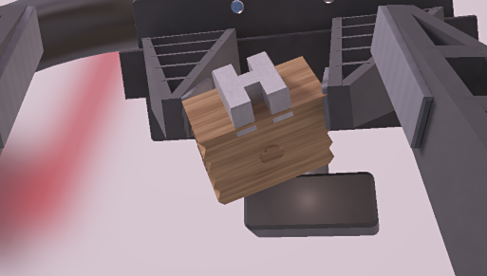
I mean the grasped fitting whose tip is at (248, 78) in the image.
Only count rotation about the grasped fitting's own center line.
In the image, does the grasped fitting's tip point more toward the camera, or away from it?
Toward

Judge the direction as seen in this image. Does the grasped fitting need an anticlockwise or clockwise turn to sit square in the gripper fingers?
Clockwise

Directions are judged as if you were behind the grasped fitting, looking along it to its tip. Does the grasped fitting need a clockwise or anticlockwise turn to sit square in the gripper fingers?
Anticlockwise

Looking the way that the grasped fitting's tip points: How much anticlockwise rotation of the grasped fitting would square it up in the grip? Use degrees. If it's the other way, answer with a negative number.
24

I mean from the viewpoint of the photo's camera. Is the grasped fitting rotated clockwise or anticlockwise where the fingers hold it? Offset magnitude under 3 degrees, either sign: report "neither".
Anticlockwise
